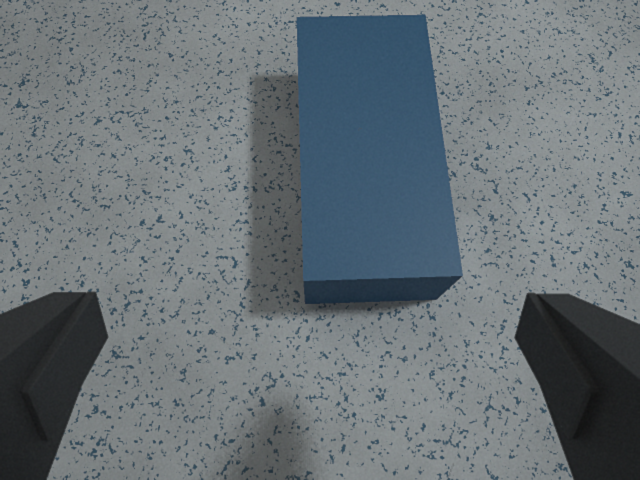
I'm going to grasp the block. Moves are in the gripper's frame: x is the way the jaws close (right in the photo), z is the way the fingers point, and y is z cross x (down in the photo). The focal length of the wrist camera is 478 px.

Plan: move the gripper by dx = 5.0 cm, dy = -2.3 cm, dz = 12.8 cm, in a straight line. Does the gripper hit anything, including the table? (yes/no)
yes

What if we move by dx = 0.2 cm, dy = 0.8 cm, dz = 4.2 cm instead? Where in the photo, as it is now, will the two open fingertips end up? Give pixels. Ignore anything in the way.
(174, 240) and (463, 241)

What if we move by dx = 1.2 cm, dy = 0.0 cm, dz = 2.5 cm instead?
(192, 247) and (528, 248)
